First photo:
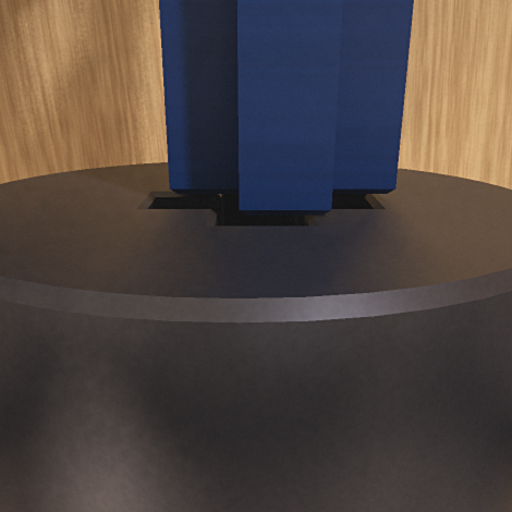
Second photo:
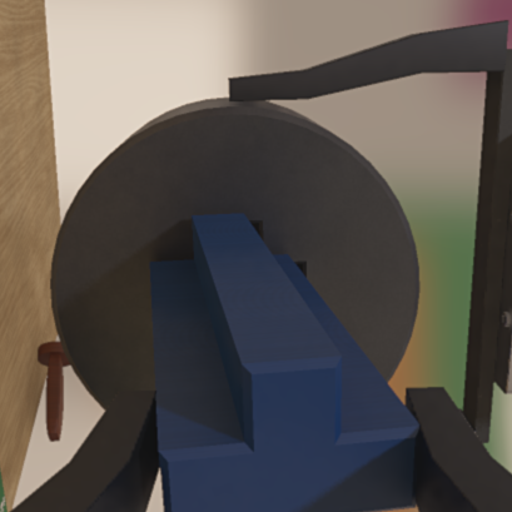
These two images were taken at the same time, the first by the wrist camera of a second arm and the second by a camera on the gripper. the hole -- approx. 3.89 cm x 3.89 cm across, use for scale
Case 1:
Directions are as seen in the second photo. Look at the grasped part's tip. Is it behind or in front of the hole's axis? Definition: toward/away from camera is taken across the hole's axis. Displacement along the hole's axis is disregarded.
In front
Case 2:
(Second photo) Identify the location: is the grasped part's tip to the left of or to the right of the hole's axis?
Left
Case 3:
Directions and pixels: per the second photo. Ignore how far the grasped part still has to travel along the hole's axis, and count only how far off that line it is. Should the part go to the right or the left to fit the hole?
It should go to the right.
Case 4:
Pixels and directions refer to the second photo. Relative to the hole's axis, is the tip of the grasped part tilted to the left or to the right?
Left
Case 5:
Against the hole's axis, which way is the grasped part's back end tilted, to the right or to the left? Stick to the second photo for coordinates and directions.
Right
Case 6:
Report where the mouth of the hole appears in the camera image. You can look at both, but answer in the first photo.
[260, 199]
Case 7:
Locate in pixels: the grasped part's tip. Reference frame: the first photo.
[280, 184]
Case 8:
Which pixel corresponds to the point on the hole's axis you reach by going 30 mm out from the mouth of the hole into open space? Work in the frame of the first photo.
[261, 12]
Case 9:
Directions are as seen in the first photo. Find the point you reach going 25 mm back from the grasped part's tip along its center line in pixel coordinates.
[283, 35]
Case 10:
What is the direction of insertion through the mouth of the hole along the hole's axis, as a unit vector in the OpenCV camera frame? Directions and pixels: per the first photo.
[0.00, 0.94, 0.35]
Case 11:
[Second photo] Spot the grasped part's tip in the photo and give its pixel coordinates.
[220, 281]
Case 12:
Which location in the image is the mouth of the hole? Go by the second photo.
[236, 291]
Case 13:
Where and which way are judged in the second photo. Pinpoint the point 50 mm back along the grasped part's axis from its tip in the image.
[242, 341]
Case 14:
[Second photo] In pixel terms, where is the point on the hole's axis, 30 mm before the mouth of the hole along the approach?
[239, 325]
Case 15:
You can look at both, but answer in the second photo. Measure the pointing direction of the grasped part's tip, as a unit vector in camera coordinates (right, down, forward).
[-0.18, -0.35, 0.92]
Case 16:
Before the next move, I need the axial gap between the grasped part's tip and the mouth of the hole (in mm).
1.8 mm
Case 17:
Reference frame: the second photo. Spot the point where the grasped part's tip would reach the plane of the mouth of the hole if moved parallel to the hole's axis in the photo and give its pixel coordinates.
[220, 279]
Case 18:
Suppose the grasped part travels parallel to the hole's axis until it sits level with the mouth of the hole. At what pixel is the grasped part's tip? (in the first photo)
[280, 194]
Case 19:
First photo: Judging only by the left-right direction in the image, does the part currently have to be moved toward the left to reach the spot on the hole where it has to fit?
Yes
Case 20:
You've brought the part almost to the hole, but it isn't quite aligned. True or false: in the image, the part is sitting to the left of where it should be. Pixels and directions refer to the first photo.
False
